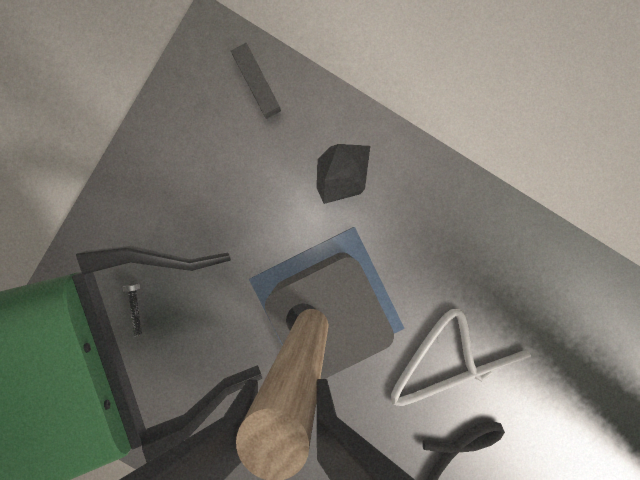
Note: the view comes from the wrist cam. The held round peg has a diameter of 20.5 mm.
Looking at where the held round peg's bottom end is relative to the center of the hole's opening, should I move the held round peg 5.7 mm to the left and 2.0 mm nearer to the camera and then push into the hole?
Not yet. Swing the held round peg's tail end 5 degrees to the right, pivoting on its tip. Then make that move, and guide it straight in.
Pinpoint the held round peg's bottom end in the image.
[311, 325]
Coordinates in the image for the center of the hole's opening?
[303, 320]
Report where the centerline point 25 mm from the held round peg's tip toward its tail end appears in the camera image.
[307, 339]
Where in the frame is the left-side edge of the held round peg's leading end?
[295, 323]
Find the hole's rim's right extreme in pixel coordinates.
[320, 321]
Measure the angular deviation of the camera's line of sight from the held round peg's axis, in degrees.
18 degrees
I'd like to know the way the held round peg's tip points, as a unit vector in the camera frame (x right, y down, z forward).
[0.08, -0.04, 1.00]
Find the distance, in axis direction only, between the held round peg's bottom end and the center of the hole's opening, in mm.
2.2 mm
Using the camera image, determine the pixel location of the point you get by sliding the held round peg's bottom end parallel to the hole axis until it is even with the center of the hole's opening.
[311, 324]
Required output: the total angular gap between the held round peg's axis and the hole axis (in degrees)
5 degrees
